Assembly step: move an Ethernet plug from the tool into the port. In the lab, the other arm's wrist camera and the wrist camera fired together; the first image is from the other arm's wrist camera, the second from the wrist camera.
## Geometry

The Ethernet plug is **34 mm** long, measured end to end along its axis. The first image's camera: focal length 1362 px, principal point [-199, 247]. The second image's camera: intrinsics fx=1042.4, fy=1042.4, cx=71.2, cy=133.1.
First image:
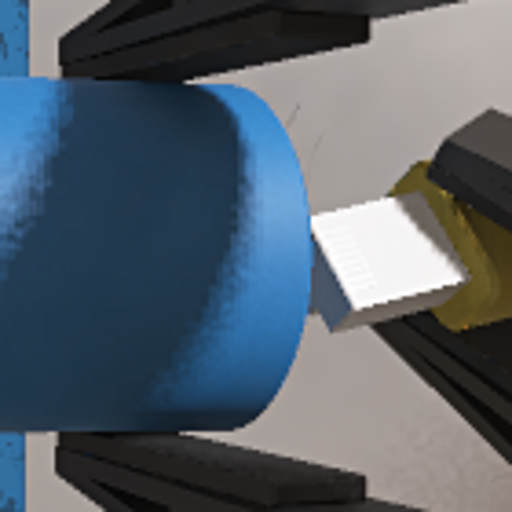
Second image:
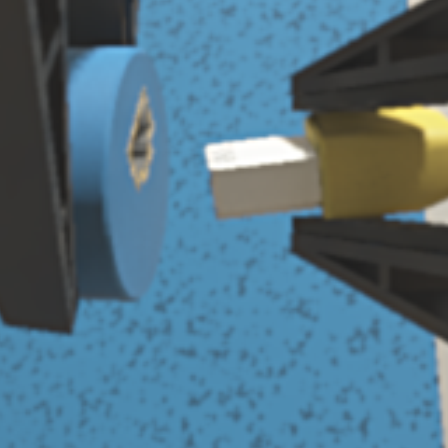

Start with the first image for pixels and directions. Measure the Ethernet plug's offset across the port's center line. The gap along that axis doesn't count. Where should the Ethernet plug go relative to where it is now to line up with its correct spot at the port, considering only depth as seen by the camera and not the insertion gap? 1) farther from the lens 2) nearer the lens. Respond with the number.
2
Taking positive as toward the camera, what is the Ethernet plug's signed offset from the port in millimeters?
-3.2 mm
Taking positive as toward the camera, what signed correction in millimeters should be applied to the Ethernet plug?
+3.2 mm
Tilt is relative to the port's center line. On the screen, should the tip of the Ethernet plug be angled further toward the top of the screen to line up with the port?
Yes
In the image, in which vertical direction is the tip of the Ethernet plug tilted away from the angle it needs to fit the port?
Down
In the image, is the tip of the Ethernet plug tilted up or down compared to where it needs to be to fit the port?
down
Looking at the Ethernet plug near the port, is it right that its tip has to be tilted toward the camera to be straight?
No
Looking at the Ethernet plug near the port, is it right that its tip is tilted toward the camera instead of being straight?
Yes
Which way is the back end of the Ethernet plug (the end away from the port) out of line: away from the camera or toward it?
Away from the camera
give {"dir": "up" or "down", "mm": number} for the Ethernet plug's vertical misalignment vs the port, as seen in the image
{"dir": "down", "mm": 4.9}
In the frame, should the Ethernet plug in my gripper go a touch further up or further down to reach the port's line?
up
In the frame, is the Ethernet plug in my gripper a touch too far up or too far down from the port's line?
down
